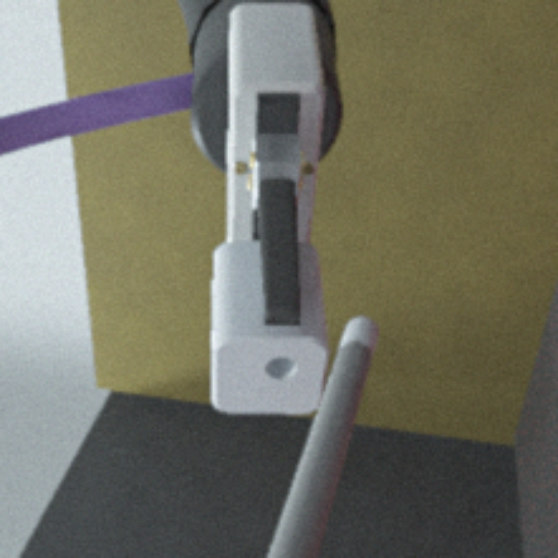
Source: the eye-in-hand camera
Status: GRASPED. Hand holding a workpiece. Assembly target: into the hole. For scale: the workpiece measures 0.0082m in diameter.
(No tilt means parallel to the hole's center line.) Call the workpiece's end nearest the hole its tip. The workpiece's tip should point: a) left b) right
a

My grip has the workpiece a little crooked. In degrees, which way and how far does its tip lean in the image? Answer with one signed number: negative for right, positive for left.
-14°

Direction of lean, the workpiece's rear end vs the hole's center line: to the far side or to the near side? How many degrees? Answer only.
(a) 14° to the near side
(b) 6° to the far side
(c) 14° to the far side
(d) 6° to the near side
a

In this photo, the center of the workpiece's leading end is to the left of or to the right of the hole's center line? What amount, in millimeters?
22.9 mm right

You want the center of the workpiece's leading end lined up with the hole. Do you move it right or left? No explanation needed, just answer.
left

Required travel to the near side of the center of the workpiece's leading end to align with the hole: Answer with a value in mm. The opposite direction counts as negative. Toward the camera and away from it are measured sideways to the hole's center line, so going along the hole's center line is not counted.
-21.8

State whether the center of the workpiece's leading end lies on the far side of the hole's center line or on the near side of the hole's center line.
near side
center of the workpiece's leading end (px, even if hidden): (363, 329)
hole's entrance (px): (280, 368)
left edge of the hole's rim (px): (265, 370)
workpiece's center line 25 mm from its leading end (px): (347, 382)
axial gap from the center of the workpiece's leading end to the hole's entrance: 10.9 mm
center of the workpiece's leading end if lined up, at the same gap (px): (282, 396)
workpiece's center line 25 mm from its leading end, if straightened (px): (374, 401)
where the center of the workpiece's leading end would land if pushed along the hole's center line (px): (359, 301)
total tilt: 20°
